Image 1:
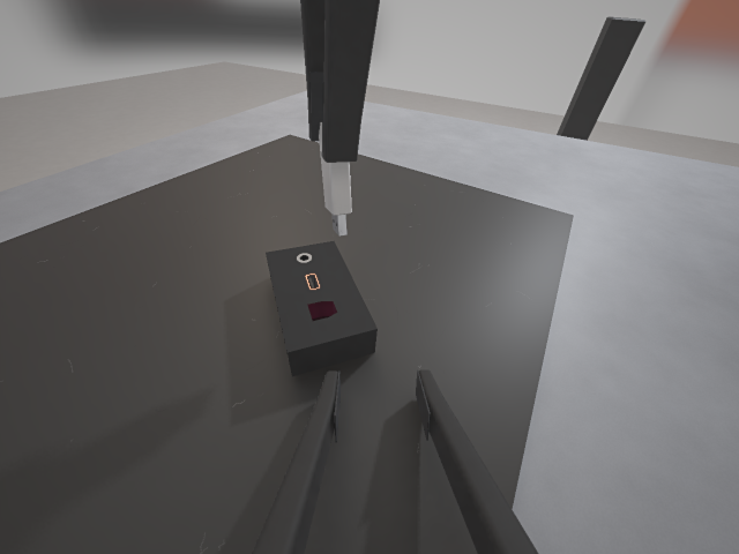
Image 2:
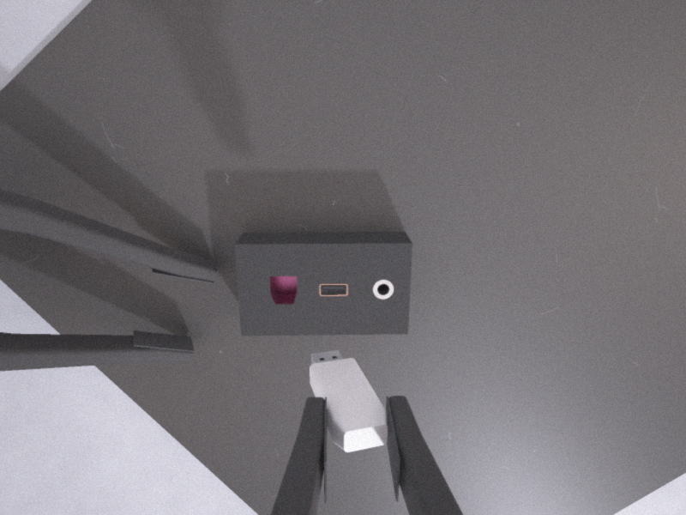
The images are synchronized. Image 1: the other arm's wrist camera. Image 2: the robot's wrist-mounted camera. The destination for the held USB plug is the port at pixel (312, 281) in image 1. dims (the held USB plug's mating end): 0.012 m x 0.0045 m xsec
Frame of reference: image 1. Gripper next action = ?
Tilt the held USB plug's tail end 2.7° right and 14.6° towards the camera, pivoting on its tip. Move the held USB plug 17 mm left. Then slide it straight in.
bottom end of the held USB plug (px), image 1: [339, 232]
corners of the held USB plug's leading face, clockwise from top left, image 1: [332, 229], [340, 228], [347, 235], [338, 236]
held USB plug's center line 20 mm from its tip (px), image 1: [337, 194]
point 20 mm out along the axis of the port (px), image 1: [310, 255]
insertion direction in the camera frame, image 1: [-0.05, 0.75, 0.66]
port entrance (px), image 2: [333, 289]
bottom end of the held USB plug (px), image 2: [324, 356]
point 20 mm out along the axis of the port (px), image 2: [334, 306]
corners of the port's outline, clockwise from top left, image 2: [320, 284], [346, 284], [346, 294], [320, 295]
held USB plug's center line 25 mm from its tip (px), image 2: [341, 389]
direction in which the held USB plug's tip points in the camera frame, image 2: [-0.28, -0.30, 0.91]
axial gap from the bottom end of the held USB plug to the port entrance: 35 mm
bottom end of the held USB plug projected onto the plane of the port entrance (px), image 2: [325, 320]
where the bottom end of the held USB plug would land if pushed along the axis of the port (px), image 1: [340, 280]
